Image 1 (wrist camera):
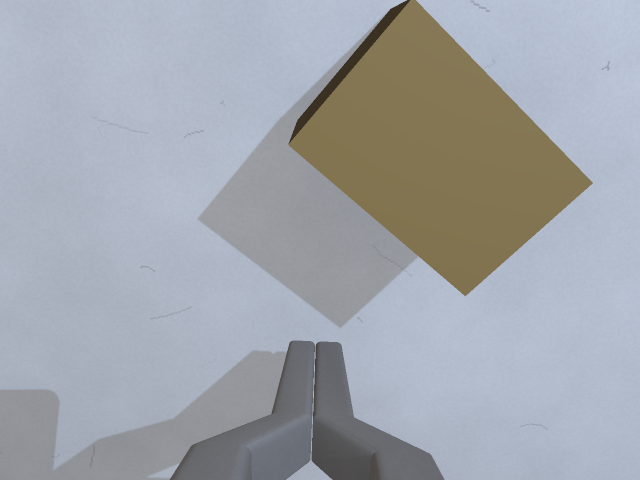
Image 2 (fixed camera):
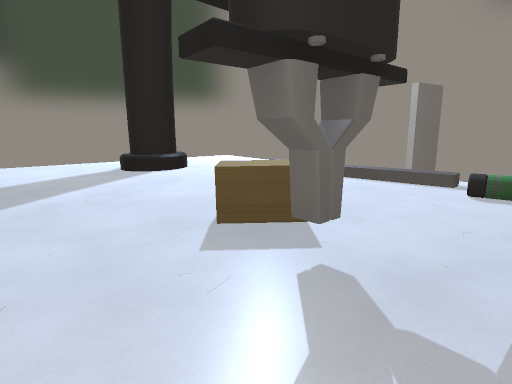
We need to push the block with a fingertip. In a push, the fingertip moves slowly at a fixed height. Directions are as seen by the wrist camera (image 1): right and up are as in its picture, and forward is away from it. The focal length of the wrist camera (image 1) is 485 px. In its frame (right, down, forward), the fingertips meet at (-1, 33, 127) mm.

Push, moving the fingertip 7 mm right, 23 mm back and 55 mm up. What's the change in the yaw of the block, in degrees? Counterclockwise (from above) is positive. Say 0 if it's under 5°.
-33

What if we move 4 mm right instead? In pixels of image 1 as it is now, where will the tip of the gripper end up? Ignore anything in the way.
(329, 364)
